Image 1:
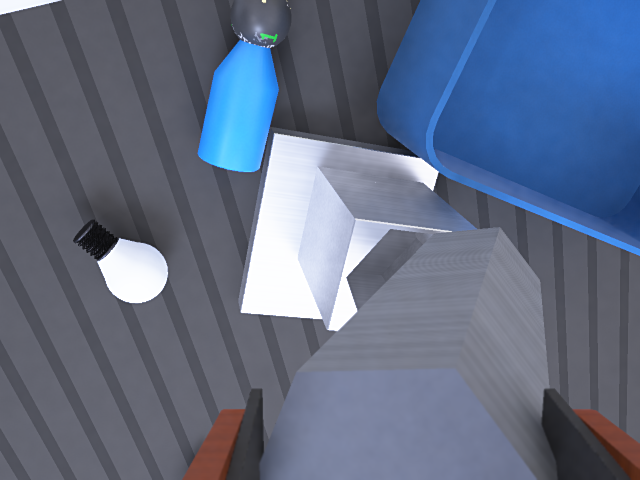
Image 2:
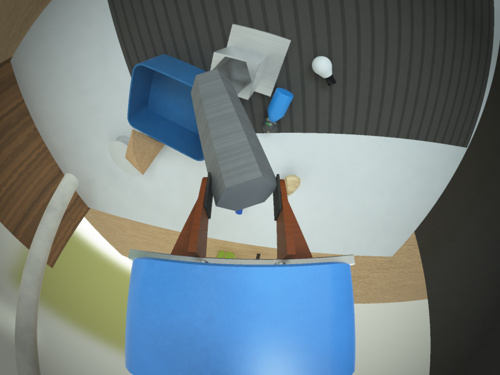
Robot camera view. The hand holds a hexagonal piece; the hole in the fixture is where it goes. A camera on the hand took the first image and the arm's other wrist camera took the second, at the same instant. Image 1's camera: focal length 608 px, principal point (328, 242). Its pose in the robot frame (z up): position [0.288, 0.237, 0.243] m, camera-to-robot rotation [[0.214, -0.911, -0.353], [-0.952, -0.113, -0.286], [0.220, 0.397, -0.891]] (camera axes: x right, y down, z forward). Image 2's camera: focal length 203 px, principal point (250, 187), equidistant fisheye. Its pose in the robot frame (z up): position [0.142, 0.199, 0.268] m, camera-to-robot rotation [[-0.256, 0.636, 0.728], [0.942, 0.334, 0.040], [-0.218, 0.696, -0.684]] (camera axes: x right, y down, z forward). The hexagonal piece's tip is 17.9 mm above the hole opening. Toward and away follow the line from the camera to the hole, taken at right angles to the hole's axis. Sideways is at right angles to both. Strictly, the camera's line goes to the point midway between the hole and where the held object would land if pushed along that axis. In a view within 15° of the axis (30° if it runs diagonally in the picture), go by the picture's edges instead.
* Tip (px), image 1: (472, 284)
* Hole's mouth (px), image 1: (406, 283)
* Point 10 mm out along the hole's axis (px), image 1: (416, 297)
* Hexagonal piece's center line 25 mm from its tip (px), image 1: (465, 305)
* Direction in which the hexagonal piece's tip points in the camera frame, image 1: [0.31, -0.16, 0.94]
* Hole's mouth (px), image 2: (231, 76)
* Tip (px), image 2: (210, 86)
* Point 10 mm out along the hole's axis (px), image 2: (228, 78)
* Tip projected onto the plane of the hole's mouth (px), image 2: (217, 81)
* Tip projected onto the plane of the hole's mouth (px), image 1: (450, 260)
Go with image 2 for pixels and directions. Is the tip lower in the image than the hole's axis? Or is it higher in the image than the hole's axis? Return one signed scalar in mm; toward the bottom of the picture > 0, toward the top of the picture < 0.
+6.3
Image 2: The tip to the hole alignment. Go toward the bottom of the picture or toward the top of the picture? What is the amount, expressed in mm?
6.3 mm up
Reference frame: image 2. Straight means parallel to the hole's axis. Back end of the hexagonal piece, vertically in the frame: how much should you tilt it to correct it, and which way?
15°, up
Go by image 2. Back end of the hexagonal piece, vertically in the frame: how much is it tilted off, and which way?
15°, down
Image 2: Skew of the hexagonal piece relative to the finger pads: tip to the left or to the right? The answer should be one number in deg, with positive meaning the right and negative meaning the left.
-18
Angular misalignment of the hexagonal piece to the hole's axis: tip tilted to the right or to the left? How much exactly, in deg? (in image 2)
29 degrees left
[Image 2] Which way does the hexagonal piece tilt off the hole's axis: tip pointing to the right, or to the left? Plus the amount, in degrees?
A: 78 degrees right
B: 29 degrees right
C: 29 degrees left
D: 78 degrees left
C
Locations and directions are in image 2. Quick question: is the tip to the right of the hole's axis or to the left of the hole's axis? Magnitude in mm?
15.7 mm left
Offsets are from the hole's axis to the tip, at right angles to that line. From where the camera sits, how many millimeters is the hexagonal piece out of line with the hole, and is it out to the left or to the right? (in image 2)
15.7 mm, to the left
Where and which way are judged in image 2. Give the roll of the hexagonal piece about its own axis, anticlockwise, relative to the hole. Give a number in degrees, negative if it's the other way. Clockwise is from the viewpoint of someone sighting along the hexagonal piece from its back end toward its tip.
+22
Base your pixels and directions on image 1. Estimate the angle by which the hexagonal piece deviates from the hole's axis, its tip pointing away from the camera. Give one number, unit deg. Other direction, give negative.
+31
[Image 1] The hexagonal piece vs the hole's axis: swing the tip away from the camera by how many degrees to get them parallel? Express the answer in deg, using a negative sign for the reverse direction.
-31
